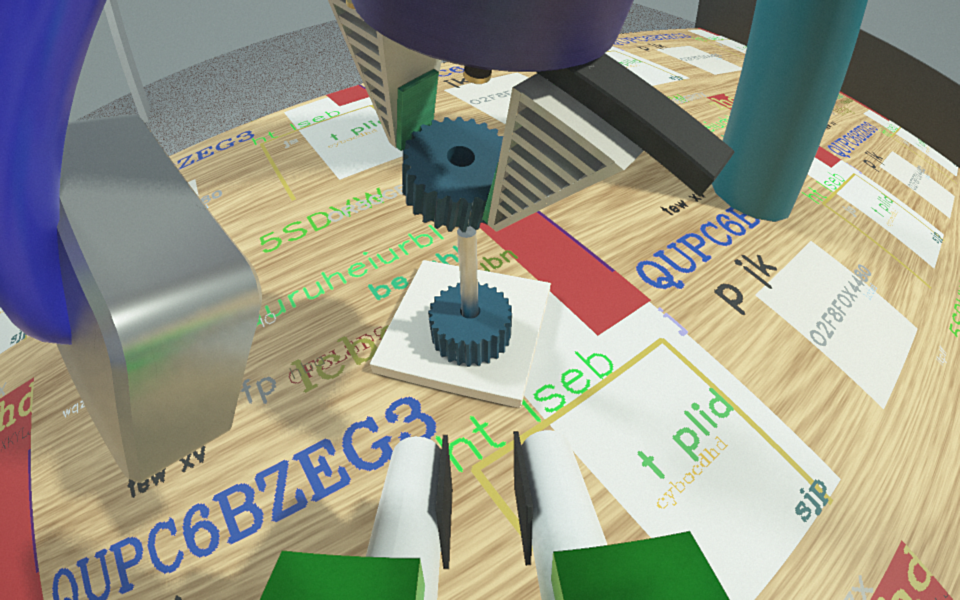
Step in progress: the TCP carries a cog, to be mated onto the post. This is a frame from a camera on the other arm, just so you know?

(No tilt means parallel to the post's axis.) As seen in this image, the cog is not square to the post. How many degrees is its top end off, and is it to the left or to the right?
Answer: 8 degrees, to the right
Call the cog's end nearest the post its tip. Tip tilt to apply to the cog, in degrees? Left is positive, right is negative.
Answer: -8°
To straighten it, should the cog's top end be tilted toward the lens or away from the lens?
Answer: Away from the lens, 19 degrees.
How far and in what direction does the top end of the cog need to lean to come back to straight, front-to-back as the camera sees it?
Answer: 19° away from the camera
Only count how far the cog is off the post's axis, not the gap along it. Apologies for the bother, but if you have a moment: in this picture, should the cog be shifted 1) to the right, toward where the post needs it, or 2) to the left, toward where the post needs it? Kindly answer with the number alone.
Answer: 1
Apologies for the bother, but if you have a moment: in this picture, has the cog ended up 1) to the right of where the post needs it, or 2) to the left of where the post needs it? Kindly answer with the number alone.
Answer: 2
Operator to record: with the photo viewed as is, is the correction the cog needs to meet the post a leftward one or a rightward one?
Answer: Rightward
